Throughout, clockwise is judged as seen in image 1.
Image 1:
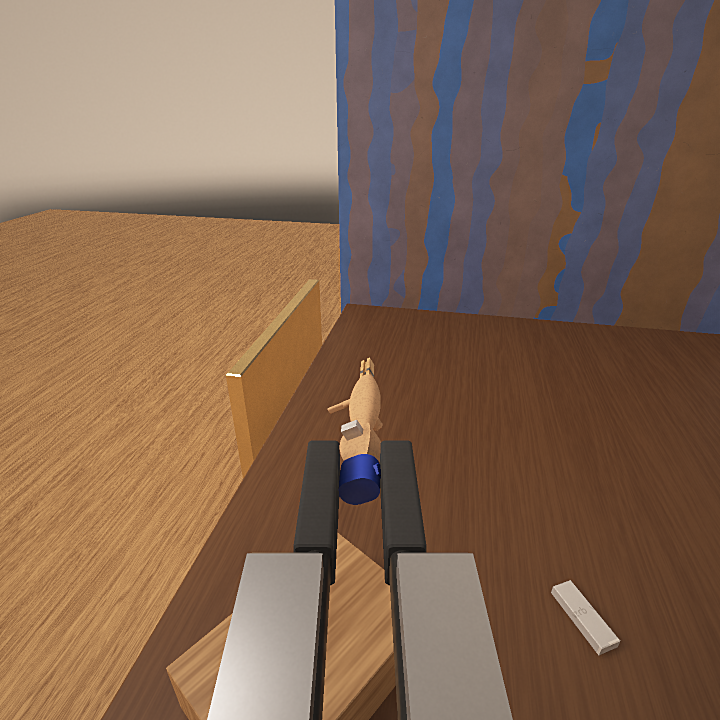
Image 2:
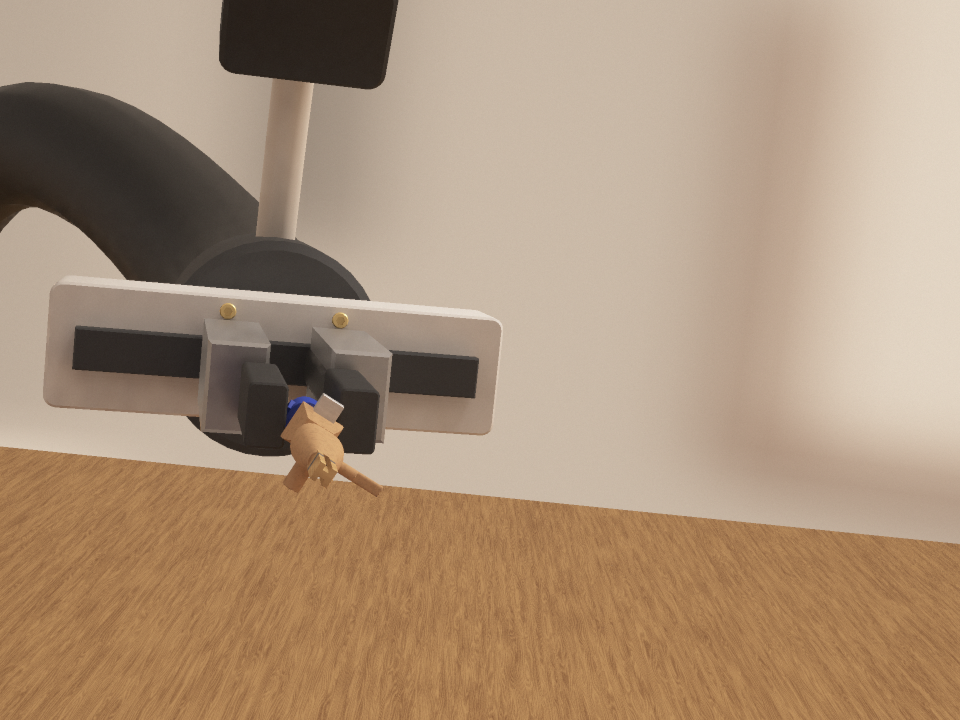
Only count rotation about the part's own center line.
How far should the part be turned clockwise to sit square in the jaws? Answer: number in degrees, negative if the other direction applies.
28

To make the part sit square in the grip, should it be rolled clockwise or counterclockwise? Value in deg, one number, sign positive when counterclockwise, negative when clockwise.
-28
